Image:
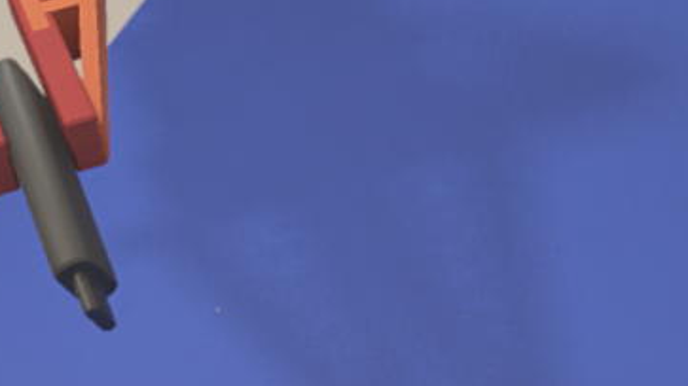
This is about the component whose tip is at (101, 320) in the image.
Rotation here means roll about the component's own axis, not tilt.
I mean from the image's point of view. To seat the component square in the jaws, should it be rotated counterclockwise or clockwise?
Clockwise

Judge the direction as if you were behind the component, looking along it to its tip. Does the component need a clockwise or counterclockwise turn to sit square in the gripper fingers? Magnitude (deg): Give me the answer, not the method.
19° counterclockwise

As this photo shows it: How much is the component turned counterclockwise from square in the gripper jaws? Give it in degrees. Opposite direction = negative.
19

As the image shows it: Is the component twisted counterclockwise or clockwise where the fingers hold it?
Counterclockwise
